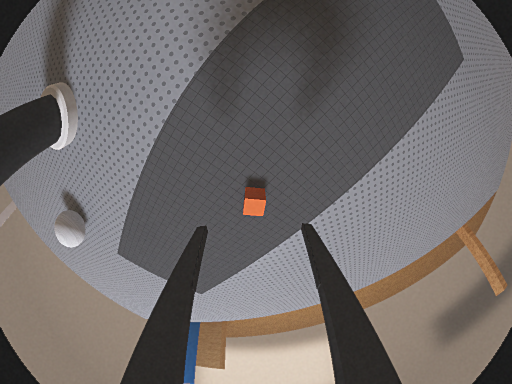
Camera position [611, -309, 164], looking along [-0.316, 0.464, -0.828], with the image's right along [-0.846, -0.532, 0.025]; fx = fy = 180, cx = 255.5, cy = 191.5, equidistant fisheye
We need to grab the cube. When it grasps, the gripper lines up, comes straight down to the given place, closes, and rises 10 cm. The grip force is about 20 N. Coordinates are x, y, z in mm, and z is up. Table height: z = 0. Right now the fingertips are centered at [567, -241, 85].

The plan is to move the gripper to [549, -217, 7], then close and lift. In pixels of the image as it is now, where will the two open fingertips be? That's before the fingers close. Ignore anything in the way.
[227, 195] and [283, 194]

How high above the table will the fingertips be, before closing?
7 mm

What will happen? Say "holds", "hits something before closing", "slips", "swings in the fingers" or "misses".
holds
